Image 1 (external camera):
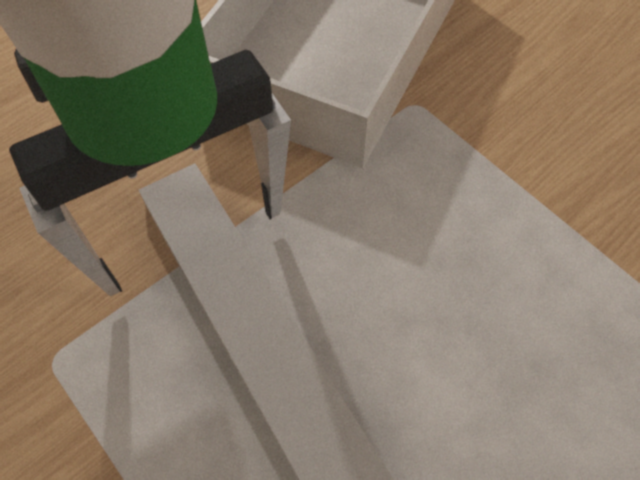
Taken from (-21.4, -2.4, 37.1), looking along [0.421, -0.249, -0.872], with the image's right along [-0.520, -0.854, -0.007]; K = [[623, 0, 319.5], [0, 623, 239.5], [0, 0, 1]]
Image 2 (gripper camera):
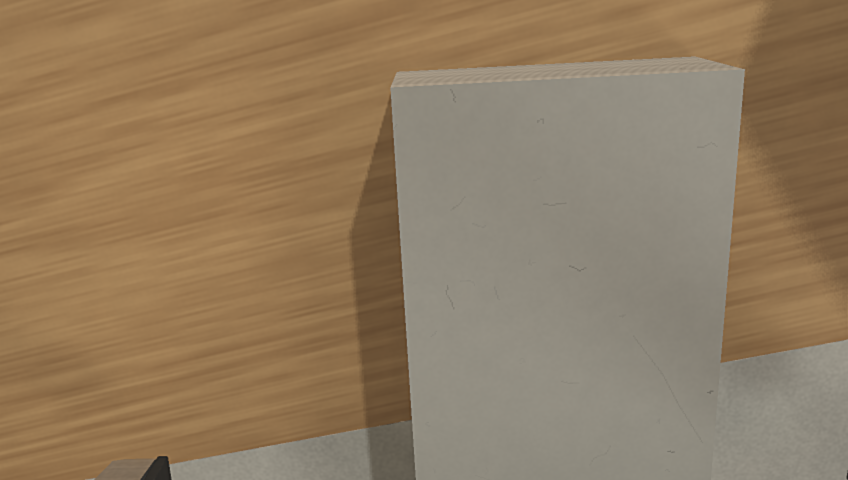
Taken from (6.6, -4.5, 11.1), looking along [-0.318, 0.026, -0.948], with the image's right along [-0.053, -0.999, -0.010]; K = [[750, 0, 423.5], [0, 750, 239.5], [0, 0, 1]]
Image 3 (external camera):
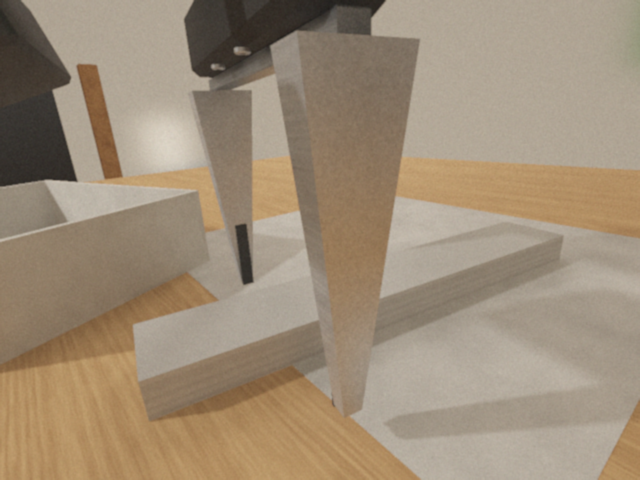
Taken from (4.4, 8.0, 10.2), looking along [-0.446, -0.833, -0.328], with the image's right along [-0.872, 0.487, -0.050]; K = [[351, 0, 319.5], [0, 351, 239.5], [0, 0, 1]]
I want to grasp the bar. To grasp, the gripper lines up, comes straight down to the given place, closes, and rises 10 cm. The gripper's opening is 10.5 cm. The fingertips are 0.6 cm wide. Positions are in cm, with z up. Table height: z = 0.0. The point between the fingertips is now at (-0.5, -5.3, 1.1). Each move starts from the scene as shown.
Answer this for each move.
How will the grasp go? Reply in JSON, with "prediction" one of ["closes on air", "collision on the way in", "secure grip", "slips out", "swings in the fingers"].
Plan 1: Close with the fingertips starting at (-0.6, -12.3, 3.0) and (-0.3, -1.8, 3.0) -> {"prediction": "closes on air"}
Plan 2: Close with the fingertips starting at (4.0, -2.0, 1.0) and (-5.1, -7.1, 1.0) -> {"prediction": "collision on the way in"}
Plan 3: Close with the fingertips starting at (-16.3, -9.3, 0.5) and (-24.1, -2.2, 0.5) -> {"prediction": "slips out"}
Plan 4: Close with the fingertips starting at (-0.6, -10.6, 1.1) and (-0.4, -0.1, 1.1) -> {"prediction": "secure grip"}
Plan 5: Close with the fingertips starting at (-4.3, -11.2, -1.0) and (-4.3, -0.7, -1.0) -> {"prediction": "collision on the way in"}
